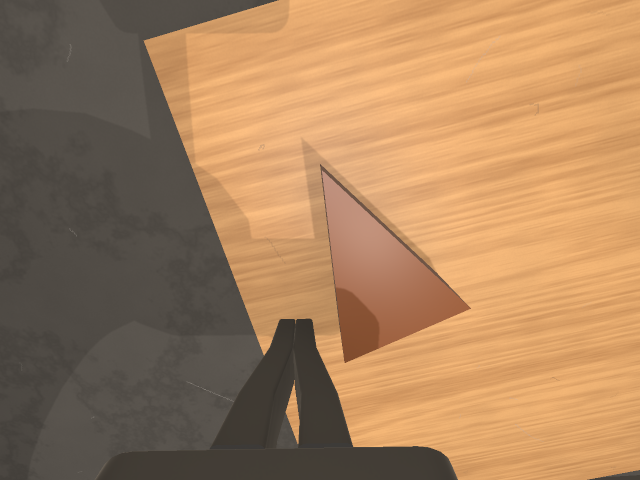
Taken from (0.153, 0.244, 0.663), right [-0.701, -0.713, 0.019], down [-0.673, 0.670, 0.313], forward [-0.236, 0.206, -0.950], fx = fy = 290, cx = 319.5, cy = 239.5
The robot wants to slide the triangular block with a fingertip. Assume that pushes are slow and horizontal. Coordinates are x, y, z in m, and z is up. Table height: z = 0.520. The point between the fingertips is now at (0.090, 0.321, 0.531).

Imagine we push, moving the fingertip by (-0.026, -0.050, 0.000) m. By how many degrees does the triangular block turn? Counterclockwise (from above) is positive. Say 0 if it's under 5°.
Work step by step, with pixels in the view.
The push goes from (296, 337) to (398, 310).
In the view, it goes mostly right.
The center of mass is at (373, 270). Projected to the push's height, it's at (370, 264).
The push's line passes below the center of mass.
Pushing right, below the center of mass, turns it counterclockwise.
Answer: 52

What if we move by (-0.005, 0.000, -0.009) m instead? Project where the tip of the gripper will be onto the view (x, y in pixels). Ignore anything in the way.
(303, 332)

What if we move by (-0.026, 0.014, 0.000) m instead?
(311, 379)
